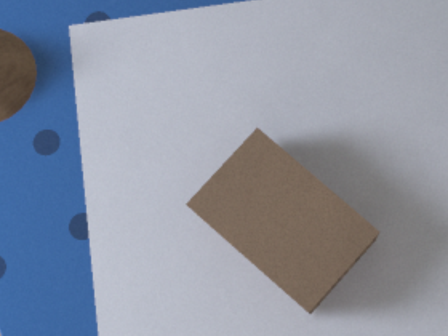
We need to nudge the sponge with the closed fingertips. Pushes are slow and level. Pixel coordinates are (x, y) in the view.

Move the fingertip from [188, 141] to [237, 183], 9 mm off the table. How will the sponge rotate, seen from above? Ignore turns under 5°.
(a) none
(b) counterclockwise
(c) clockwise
a
